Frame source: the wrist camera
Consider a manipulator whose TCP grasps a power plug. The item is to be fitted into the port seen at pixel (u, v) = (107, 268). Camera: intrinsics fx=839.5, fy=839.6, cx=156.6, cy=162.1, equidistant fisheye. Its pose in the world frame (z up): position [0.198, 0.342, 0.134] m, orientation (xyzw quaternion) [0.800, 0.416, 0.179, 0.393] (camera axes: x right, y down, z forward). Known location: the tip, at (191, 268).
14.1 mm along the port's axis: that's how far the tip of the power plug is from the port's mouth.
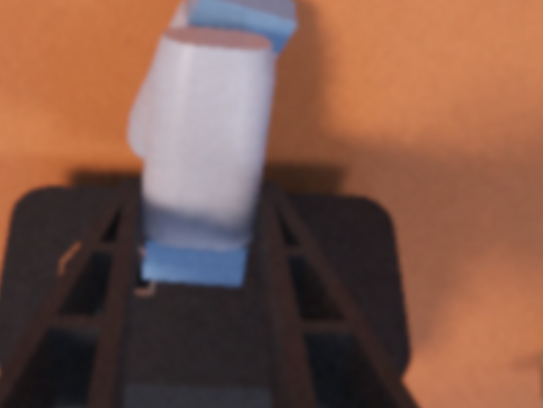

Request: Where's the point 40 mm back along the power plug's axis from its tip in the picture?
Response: (212, 84)

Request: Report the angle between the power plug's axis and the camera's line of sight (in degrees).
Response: 58°

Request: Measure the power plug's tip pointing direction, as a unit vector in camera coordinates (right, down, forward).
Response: [-0.08, 0.91, 0.42]

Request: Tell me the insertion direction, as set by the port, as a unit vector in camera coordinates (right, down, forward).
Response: [0.00, 0.63, 0.78]

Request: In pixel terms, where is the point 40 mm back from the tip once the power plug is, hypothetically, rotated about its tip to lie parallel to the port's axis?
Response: (200, 142)

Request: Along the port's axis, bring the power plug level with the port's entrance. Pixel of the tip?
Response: (189, 302)

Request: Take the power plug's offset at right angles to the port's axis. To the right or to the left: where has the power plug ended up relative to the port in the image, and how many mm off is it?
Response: To the right, 18.1 mm

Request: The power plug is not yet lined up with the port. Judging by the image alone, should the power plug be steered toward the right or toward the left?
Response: Toward the left

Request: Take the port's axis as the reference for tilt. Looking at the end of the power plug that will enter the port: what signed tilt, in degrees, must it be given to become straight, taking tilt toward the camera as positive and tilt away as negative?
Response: -26°

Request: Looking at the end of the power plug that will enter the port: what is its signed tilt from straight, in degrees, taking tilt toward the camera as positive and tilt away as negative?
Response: 26°

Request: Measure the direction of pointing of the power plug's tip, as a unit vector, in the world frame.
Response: [0.69, -0.58, 0.45]

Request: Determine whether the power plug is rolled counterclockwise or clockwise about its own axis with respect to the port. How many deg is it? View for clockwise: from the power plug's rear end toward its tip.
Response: 0°

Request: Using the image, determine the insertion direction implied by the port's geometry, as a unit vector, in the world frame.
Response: [0.81, -0.59, 0.00]

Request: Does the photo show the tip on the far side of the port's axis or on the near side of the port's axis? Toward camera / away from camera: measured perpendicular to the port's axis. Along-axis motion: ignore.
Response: Near side

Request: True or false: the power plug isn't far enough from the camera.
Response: True
